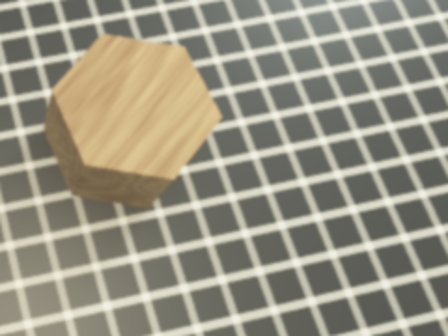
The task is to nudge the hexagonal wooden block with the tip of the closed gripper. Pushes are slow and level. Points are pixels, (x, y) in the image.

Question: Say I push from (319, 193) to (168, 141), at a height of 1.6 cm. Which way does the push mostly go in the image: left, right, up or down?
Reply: left

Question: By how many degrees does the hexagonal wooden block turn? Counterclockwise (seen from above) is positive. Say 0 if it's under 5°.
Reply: 0
